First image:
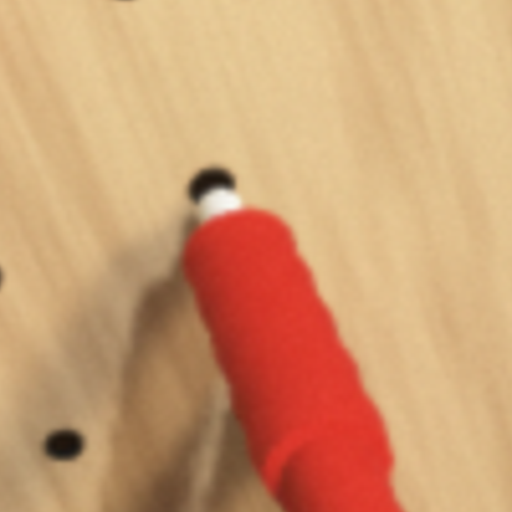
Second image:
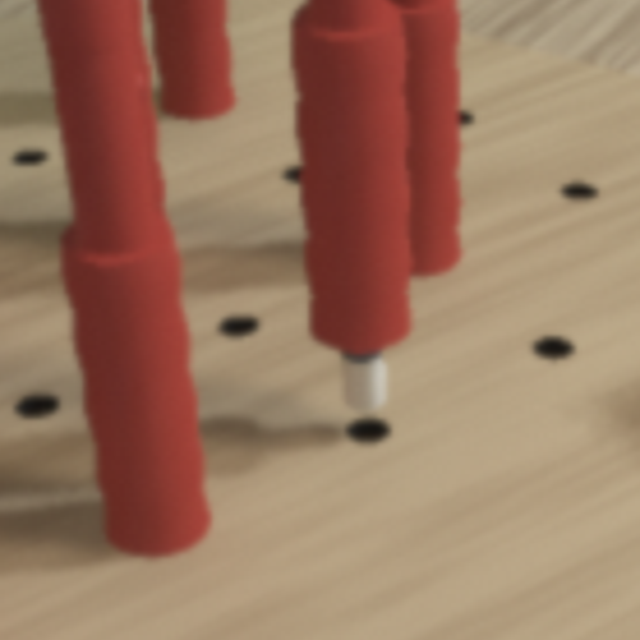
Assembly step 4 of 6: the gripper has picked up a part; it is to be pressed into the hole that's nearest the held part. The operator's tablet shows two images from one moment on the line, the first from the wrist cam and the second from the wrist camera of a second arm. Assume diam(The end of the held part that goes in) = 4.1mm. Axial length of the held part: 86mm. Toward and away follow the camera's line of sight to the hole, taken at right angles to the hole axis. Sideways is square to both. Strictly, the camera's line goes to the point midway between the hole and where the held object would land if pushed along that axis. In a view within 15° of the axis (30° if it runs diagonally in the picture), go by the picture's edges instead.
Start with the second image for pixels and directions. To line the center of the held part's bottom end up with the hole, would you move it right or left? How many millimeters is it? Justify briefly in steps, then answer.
Tip at [364, 400], hole at [368, 430]
Gap along the axis ≈ 3.7 mm
Pushed straight in, it lands at [365, 430]
Its miss has a component of 2.6 px left
Scale that way ≈ 9.96 px/mm
Offset = 2.6 / 9.96 = 0.3 mm
Answer: Right, 0.3 mm

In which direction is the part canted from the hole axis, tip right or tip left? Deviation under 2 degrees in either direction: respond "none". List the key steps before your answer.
Tip at [364, 400]
30 mm back along its center line: [351, 123]
If it were straight, that would be at [351, 123]
The difference has a component of 0.1 px right
At about 11.3 px/mm, that's 0.1 / 11.3 = 0.0 mm
Its tail end leans asin(0.0 / 30) = 0° that way
Answer: none

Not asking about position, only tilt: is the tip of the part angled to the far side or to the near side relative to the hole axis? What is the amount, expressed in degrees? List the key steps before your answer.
Tip at [364, 400]
30 mm back along its center line: [351, 123]
If it were straight, that would be at [351, 123]
The difference has a component of 0.3 px to the far side
At about 5.22 px/mm, that's 0.3 / 5.22 = 0.1 mm
Its tail end leans asin(0.1 / 30) = 0° that way
Answer: 0 degrees

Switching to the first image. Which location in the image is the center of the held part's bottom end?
[218, 208]

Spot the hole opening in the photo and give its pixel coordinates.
[211, 187]

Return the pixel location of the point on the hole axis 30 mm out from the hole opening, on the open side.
[285, 361]

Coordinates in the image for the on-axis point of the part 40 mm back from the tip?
[328, 469]

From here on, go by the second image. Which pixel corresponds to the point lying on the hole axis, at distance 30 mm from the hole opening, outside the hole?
[355, 161]

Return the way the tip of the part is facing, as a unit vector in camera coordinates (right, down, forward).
[0.00, 0.77, 0.64]

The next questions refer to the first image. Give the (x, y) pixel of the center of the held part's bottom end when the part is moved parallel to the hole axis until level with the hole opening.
[210, 189]
